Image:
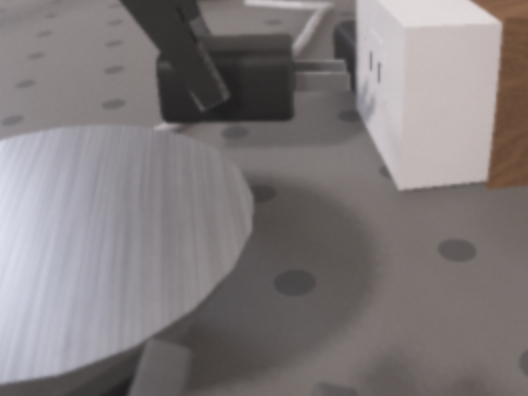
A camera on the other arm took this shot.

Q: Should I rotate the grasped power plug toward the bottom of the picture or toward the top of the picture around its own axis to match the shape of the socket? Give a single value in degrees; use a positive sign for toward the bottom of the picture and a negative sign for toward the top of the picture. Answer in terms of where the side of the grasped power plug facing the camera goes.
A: 2
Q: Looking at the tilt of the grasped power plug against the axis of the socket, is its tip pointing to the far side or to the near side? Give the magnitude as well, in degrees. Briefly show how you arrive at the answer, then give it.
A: If it were straight, the grasped power plug would be seen about 79° from end-on
It's seen about 85° from end-on
Its rear end leans 85 - 79 = 6° to the far side, so its tip points to the near side
Answer: Near side, 6°
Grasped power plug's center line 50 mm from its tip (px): [202, 78]
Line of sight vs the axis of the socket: 77°
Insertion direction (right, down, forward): [1.00, -0.09, 0.02]
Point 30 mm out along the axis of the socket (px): [291, 73]
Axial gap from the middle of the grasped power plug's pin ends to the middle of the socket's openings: 11.5 mm
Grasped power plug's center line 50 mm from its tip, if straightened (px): [201, 87]
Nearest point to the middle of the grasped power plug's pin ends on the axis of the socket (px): [343, 69]
